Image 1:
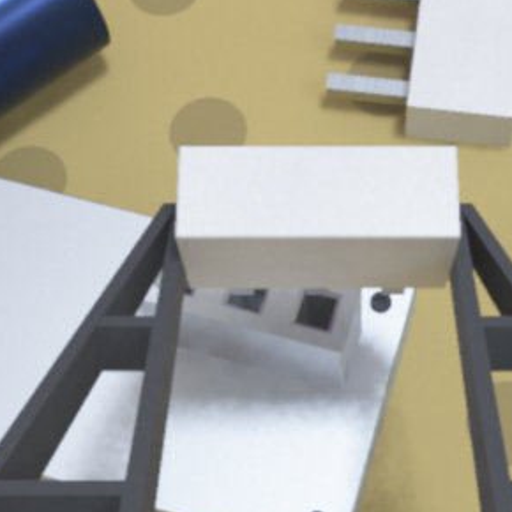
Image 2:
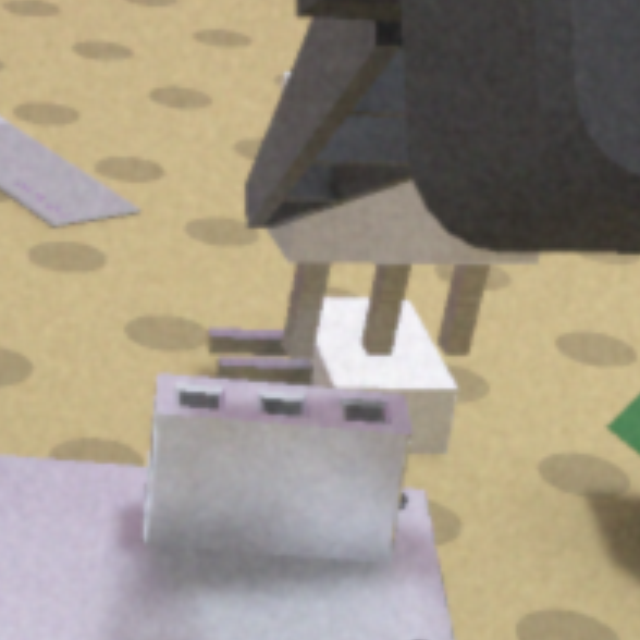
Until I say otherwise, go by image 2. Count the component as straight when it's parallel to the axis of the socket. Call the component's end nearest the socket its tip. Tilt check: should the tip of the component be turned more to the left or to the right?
right
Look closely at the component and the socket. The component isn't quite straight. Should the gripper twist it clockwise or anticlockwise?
clockwise
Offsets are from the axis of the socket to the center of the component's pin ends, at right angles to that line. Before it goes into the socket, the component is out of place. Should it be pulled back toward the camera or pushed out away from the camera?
Pulled back
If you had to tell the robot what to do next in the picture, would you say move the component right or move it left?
I'd say move it left.
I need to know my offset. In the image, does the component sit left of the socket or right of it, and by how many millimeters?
Right of it, 12.1 mm
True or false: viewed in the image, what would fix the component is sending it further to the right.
False
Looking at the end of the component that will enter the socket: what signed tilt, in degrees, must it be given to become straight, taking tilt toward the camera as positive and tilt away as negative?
2°
